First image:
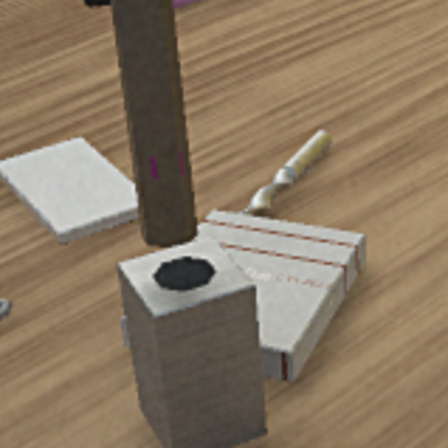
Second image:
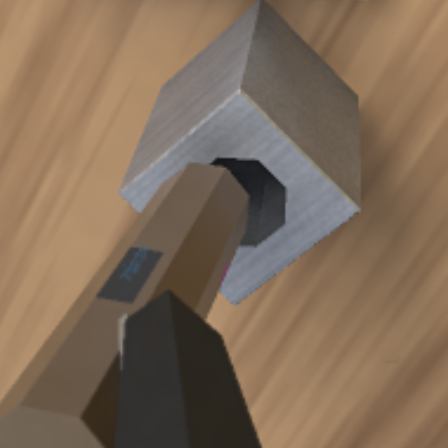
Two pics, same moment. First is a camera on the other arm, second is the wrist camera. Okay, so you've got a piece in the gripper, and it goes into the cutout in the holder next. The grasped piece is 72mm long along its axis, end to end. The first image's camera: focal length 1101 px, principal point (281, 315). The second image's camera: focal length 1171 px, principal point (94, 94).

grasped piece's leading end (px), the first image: (170, 236)
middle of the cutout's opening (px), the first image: (184, 273)
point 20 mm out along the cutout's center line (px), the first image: (175, 197)
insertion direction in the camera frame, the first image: [0.05, 0.81, 0.58]
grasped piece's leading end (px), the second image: (204, 206)
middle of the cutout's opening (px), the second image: (236, 202)
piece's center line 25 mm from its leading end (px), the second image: (166, 270)
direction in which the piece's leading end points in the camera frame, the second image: [0.26, -0.21, 0.94]
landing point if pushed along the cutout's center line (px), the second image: (209, 182)
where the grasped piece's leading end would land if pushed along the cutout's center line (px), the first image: (173, 264)
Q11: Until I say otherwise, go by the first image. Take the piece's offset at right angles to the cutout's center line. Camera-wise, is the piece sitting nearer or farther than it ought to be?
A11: farther
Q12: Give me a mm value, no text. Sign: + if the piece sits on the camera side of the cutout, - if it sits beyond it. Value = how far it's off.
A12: -4
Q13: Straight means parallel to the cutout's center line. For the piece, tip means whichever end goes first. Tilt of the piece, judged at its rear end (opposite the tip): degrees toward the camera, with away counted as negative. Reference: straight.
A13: -9°
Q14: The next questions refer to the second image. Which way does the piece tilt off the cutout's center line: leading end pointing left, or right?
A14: right
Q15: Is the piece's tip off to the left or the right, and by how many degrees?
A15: The right, 5°
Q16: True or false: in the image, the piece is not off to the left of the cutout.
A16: False
